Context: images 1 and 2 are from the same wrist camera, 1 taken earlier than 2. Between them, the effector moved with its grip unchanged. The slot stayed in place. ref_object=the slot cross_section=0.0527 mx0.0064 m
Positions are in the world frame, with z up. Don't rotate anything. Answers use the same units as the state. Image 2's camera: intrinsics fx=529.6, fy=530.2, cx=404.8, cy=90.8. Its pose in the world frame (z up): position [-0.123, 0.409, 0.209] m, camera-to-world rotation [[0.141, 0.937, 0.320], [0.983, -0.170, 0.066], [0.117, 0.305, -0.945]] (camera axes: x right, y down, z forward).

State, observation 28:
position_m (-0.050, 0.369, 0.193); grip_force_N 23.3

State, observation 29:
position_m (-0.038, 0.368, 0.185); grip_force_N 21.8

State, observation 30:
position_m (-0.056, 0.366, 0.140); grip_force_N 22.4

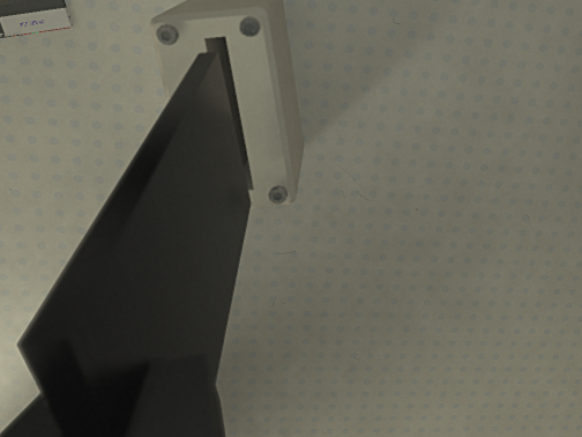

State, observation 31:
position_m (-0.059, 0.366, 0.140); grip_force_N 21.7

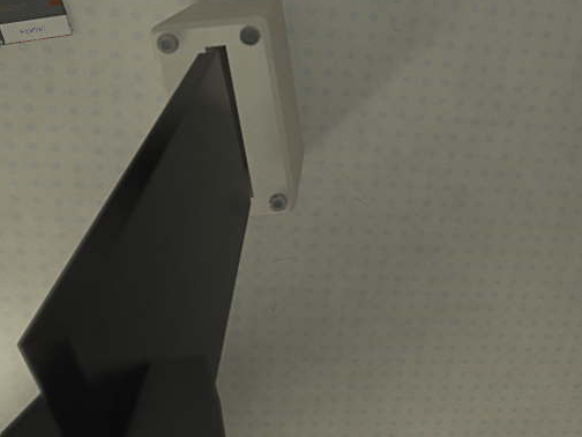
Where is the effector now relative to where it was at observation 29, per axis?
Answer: (-0.021, -0.002, -0.045)
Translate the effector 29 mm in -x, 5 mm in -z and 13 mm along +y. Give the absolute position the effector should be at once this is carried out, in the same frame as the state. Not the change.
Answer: (-0.088, 0.379, 0.135)
